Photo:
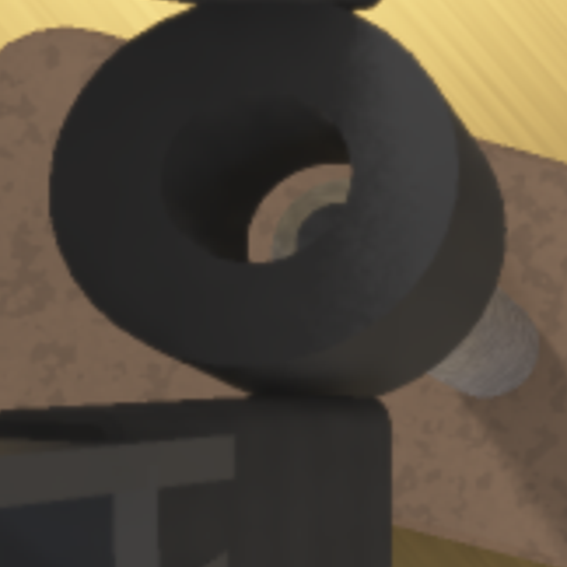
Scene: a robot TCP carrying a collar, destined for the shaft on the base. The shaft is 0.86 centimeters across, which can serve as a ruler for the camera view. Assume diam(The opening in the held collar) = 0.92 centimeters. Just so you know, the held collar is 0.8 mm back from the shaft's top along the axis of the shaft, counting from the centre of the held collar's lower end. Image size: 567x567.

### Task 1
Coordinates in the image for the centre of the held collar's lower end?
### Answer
x=331, y=239
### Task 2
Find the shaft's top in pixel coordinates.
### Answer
x=338, y=242
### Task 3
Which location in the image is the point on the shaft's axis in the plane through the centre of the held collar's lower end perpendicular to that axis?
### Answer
x=334, y=239
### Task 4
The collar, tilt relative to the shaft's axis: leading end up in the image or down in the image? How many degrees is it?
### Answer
Down, 4°
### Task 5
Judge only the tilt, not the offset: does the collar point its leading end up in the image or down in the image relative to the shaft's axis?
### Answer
Down
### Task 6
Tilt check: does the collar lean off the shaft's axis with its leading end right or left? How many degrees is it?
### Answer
Right, 1°
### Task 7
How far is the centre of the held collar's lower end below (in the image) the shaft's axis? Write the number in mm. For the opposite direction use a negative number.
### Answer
0.0
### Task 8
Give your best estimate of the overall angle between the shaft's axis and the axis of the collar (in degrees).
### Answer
4°
